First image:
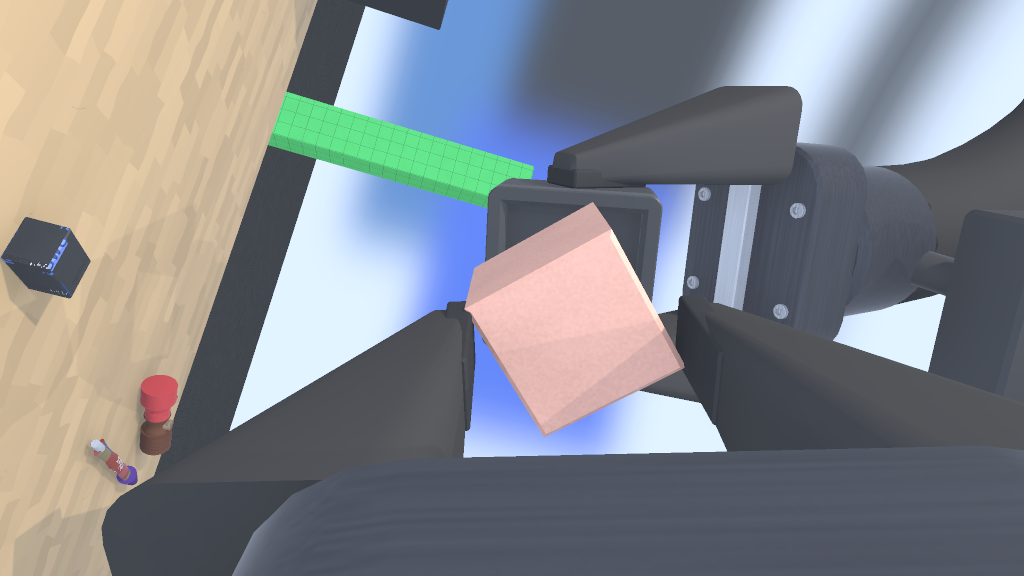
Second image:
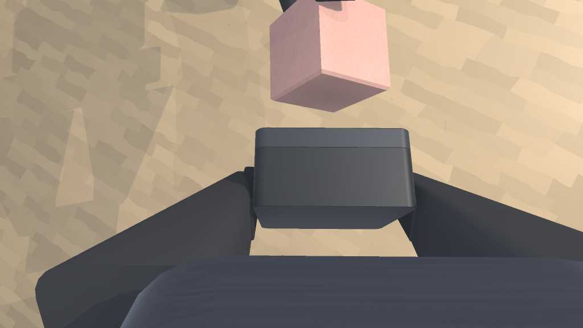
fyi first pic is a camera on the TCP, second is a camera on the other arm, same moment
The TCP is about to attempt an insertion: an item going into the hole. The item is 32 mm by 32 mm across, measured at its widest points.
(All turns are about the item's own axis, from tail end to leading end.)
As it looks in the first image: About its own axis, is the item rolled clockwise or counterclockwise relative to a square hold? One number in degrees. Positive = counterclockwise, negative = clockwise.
+28

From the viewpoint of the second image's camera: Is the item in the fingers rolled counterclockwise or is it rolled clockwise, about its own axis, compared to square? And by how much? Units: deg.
28 degrees clockwise

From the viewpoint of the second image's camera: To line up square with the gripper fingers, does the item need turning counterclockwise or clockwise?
counterclockwise
